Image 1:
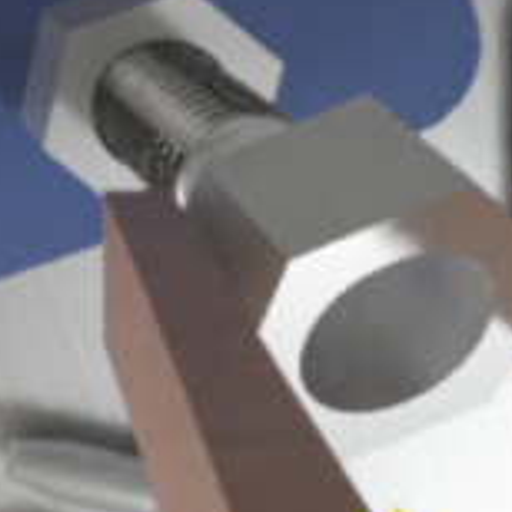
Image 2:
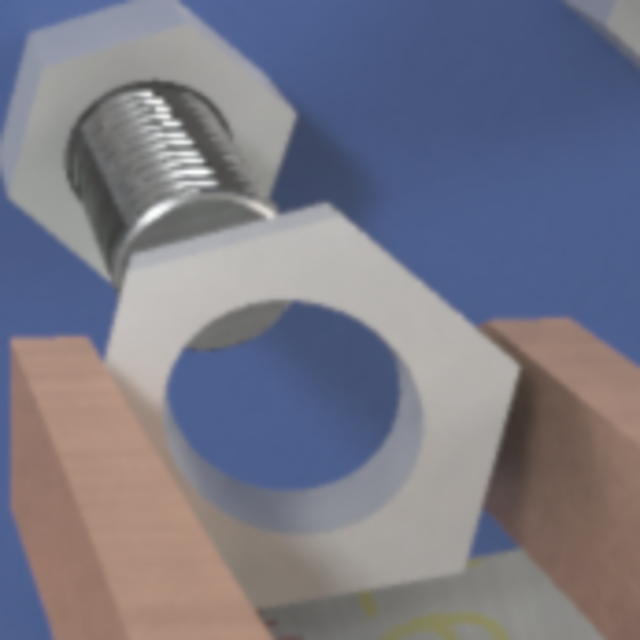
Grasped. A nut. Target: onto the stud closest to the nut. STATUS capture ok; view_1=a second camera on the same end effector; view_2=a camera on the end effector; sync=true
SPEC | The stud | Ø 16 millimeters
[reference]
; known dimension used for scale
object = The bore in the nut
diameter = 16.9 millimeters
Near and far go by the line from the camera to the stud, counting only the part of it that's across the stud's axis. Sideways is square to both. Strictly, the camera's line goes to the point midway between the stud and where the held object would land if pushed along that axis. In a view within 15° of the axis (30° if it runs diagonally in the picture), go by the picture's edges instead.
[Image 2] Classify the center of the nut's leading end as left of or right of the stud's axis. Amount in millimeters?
Right, 1.2 mm

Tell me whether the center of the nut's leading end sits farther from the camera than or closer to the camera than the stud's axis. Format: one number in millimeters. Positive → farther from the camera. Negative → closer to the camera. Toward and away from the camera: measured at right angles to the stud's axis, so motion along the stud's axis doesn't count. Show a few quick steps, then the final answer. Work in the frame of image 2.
Image 2: leading end at (279, 384), stud at (207, 275)
Image 1: leading end at (301, 233), stud at (256, 189)
Let g be the gap along the axis, d the offset away from image 2's camera, and s the offset to the right in image 2
s ≈ 1.2 mm
In image 2 it looks 9.9 mm out along the axis: 0.45 g + 0.89 d - 0.01 s = 9.9
In image 1 it looks 5.2 mm out along the axis: 0.47 g - 0.83 d - 0.29 s = 5.2
Solving: g = 16.6 mm, d = 2.7 mm
=> +2.7

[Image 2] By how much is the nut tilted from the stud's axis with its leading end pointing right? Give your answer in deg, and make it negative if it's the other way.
+2

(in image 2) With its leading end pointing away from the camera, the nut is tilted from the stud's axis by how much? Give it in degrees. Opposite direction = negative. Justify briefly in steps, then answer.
Leading end at (279, 384)
10 mm back along its center line: (286, 408)
If it were straight, that would be at (313, 449)
The difference has a component of 43.4 px closer to the camera
At about 12.26 px/mm, that's 43.4 / 12.26 = 3.5 mm
Its rear end leans asin(3.5 / 10) = 20° that way, so its leading end points farther from the camera
=> +20
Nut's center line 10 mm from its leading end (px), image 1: (370, 306)
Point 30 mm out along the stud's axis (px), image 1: (398, 313)
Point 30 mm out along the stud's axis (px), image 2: (293, 448)
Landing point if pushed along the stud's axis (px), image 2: (233, 295)
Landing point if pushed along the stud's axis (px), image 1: (233, 172)

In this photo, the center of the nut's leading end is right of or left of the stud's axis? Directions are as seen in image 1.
Left

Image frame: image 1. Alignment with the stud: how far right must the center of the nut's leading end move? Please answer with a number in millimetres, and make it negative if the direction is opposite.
+2.4
